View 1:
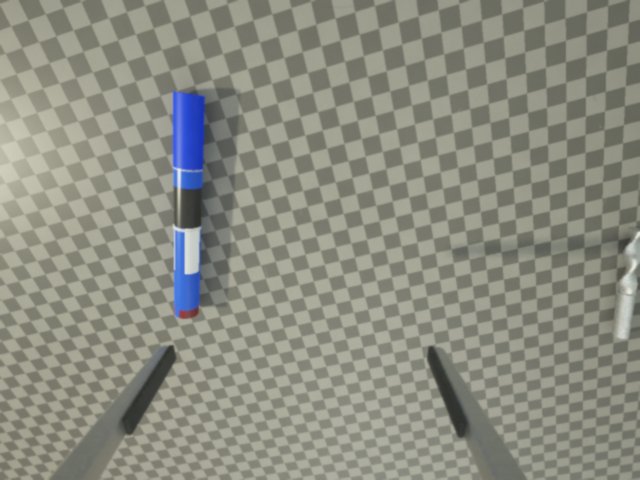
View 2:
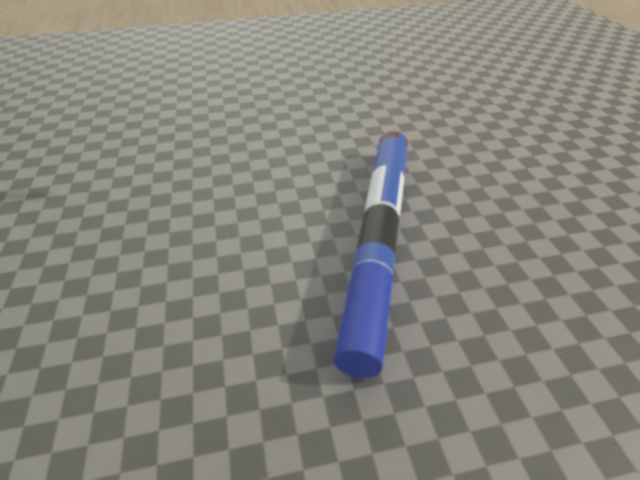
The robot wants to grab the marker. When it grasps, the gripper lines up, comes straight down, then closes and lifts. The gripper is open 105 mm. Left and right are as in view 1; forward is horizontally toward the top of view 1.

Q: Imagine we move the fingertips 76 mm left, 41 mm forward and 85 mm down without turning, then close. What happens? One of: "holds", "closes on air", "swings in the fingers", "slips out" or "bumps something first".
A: holds
